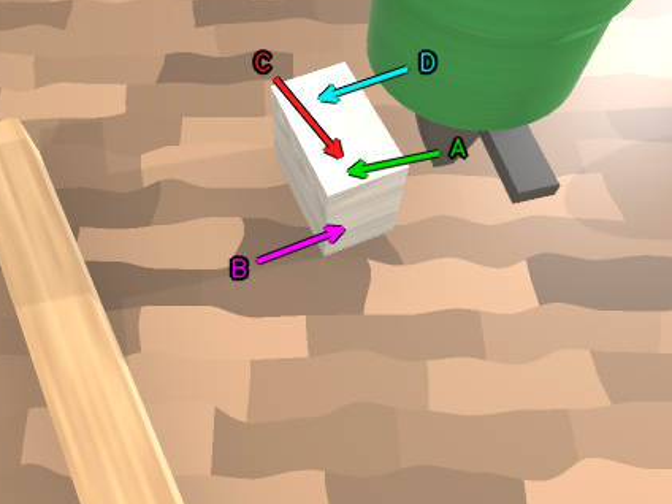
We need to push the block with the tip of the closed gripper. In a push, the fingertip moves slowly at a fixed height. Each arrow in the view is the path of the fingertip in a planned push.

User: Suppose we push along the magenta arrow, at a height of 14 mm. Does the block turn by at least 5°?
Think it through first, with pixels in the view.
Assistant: The push goes from (258, 261) to (341, 229).
In the view, it goes mostly right.
The center of mass is at (334, 161). Projected to the push's height, it's at (333, 174).
The push's line passes below the center of mass.
Pushing right, below the center of mass, turns it counterclockwise.
Answer: Yes.
